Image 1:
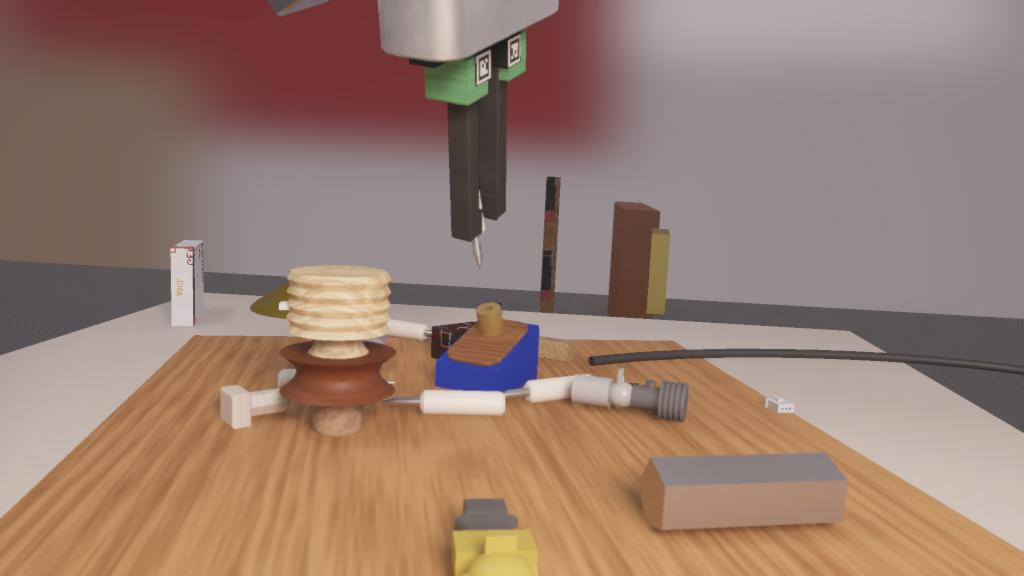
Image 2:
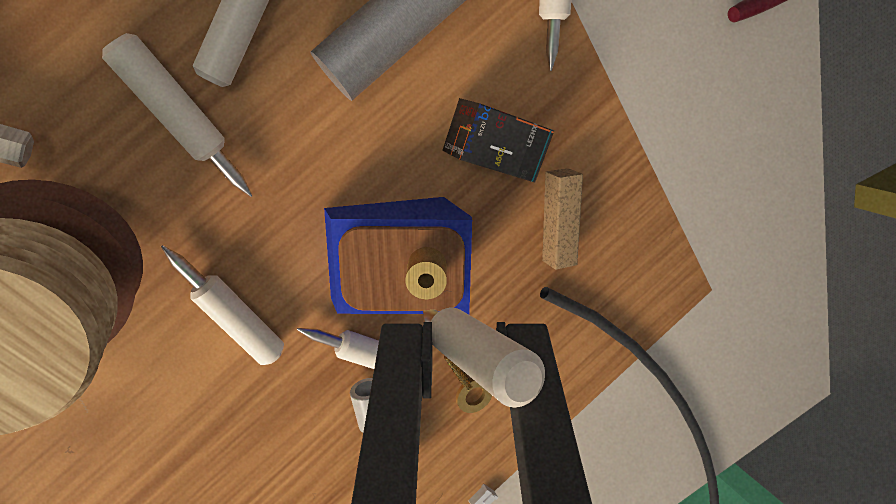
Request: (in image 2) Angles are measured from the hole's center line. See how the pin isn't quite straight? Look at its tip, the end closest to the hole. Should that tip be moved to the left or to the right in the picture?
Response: Right

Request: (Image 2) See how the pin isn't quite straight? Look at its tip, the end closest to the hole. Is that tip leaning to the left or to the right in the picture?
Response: Left

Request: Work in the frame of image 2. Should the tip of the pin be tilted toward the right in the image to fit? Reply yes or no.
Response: yes

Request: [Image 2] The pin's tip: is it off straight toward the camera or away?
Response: Away, by 15.2°.

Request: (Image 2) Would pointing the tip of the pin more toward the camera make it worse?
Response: No

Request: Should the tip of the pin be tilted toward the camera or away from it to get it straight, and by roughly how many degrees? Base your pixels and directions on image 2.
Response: Toward the camera, 15.2°

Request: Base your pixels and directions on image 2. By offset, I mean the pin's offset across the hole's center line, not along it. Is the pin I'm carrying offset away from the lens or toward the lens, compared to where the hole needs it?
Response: It's offset toward the lens.
